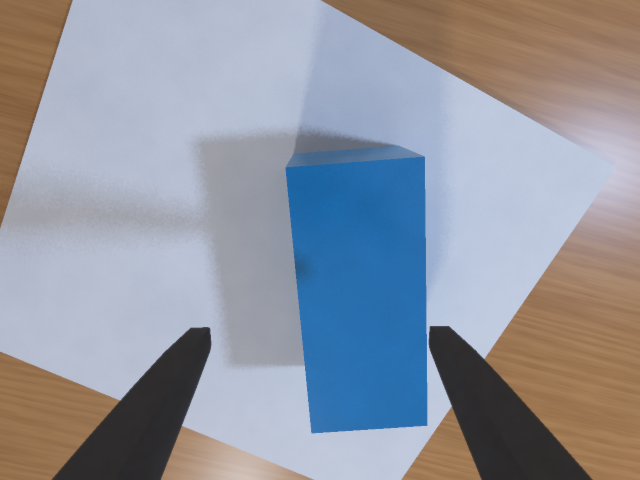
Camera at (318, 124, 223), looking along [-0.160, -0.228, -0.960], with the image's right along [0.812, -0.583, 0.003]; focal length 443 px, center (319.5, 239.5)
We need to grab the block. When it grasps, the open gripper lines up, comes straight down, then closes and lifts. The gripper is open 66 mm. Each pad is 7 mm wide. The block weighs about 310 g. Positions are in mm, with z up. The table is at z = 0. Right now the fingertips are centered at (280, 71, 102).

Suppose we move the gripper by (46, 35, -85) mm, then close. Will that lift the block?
No.

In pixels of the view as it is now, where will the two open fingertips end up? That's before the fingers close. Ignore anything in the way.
(284, 133) and (430, 132)

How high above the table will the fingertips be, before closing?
17 mm

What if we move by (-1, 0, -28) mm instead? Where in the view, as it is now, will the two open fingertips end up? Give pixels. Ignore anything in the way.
(227, 299) and (408, 298)

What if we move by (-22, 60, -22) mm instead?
(58, 205) and (260, 203)

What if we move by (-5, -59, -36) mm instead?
(314, 404) and (474, 404)

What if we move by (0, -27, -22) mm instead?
(273, 361) and (453, 360)

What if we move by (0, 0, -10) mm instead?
(218, 320) and (421, 319)

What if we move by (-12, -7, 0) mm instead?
(196, 372) and (409, 371)

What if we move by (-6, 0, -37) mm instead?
(221, 298) and (392, 297)

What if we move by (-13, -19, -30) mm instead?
(233, 352) and (406, 351)
